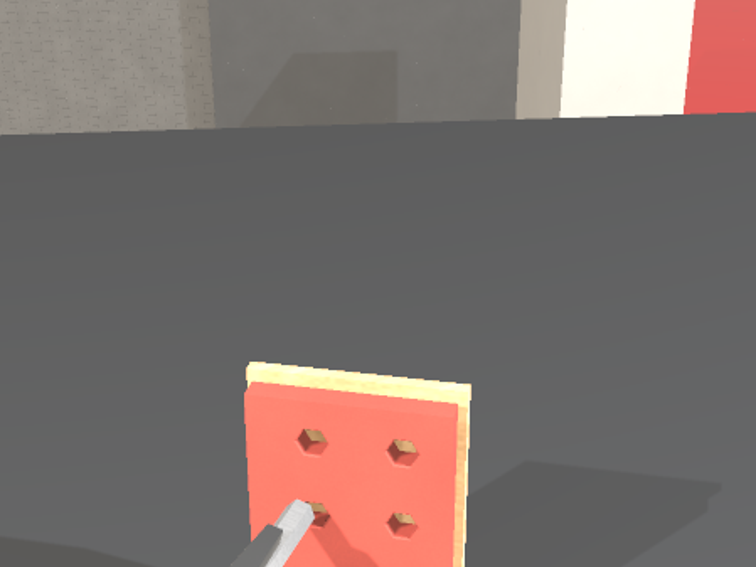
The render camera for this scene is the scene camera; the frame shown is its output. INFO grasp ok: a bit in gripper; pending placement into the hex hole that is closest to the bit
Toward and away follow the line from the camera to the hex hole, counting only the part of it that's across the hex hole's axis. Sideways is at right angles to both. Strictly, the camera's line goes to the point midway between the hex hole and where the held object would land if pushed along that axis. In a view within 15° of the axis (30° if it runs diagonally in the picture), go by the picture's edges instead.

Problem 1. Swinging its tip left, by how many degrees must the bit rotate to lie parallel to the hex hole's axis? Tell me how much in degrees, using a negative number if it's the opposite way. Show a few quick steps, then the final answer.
Tip at (301, 511)
10 mm back along its center line: (287, 531)
If it were straight, that would be at (291, 531)
The difference has a component of 4.0 px left
At about 3.72 px/mm, that's 4.0 / 3.72 = 1.1 mm
Its tail end leans asin(1.1 / 10) = 6° that way, so its tip points right
Final answer: 6
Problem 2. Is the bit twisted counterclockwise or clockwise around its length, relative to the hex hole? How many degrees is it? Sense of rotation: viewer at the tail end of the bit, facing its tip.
Clockwise, 14°
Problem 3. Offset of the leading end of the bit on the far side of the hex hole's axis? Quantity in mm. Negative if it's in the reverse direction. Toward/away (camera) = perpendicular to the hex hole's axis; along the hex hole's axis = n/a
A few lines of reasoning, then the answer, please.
Tip at (301, 511), hex hole at (313, 515)
Gap along the axis ≈ 4.2 mm
Pushed straight in, it lands at (305, 502)
Its miss has a component of 8.0 px to the near side
Scale that way ≈ 2.88 px/mm
Offset = 8.0 / 2.88 = 2.8 mm
Final answer: -2.8
